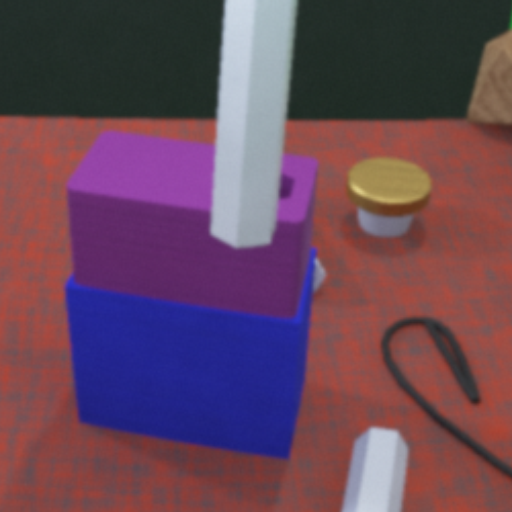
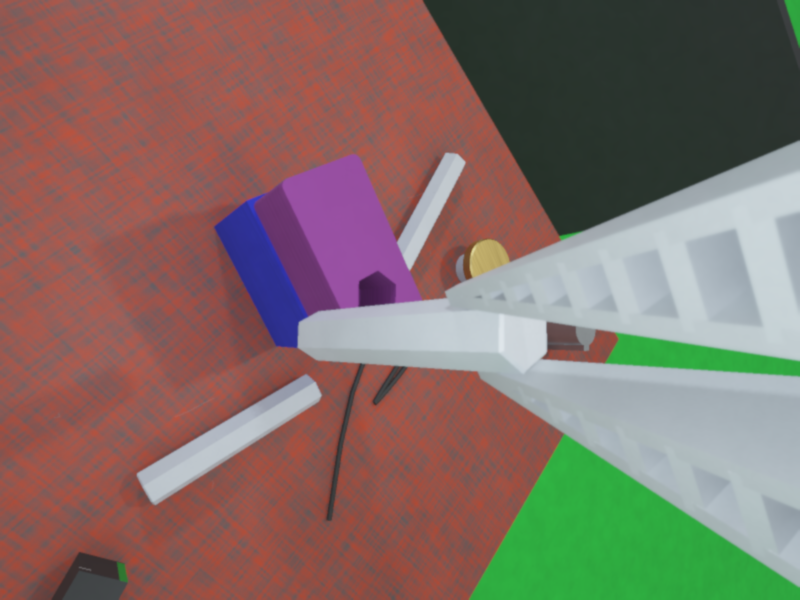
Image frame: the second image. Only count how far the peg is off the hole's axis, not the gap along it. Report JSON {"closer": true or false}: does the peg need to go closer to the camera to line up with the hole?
{"closer": false}
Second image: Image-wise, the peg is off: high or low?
Low
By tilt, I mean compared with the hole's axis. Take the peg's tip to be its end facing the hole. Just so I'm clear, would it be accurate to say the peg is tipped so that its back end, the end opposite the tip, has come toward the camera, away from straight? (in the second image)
No
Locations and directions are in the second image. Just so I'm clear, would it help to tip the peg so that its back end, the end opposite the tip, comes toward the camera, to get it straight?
Yes
